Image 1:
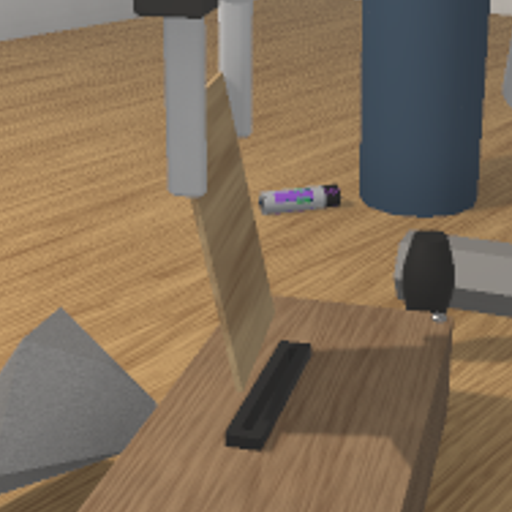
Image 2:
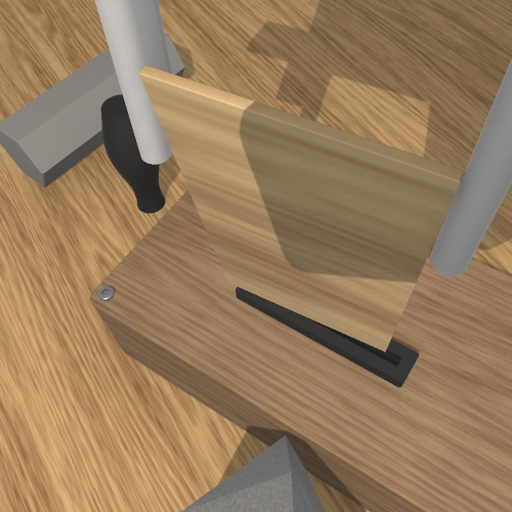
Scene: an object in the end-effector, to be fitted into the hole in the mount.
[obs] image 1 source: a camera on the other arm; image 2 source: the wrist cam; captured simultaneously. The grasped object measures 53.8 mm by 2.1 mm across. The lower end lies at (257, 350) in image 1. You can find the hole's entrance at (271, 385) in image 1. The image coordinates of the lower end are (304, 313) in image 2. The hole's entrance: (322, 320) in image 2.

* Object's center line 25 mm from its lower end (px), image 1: (242, 283)
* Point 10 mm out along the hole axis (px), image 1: (271, 358)
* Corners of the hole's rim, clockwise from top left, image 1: (288, 346), (298, 347), (251, 430), (240, 428)
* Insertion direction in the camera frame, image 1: [0.00, 0.93, 0.37]
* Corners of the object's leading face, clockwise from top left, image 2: (232, 277), (387, 345), (384, 351), (229, 283)
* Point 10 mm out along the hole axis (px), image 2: (324, 305)
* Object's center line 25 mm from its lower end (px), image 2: (302, 281)
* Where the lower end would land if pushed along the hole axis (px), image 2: (304, 328)
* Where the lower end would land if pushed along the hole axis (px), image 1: (258, 377)
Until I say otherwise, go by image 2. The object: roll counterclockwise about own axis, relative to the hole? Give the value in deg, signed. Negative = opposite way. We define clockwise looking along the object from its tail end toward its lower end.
5
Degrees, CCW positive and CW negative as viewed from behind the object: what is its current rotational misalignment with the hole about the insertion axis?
5°
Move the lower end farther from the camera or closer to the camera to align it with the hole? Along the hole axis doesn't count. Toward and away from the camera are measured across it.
Farther
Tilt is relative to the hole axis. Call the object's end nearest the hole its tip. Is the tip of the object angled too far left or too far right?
Too far right
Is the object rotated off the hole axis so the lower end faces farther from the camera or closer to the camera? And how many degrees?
10° farther
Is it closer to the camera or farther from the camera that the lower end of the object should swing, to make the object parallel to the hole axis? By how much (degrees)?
10° closer
